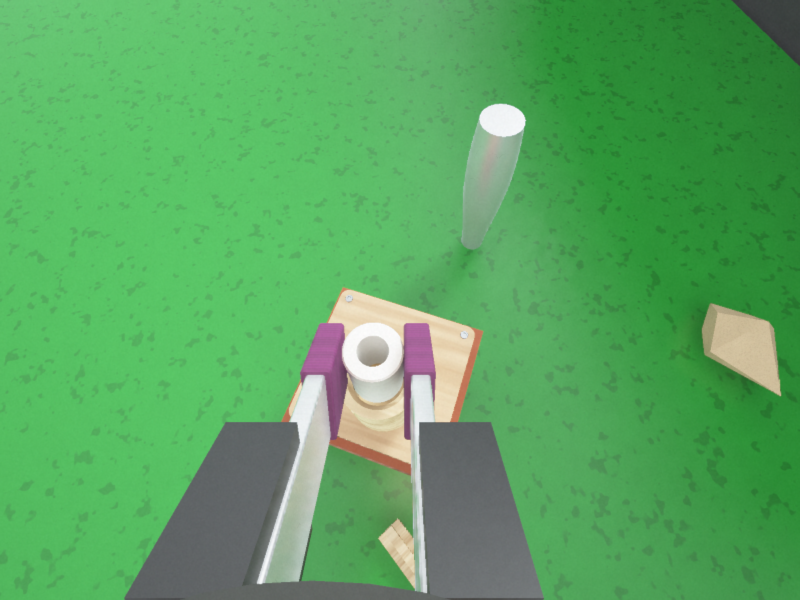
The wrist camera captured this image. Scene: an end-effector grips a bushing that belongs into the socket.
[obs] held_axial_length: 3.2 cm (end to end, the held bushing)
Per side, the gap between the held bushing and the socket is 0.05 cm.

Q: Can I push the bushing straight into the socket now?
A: Yes. It's lined up and straight, so slide it straight in.
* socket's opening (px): x=378, y=377
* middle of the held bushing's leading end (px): x=377, y=376
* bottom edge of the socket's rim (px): x=377, y=404
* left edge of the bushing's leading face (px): x=352, y=376
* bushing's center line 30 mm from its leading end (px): x=373, y=352
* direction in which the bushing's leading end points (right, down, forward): [0.00, 0.44, 0.90]
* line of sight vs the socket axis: 14 degrees
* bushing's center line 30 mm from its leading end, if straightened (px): x=370, y=354
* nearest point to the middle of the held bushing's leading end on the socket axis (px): x=377, y=376
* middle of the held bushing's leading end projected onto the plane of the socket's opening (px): x=378, y=378
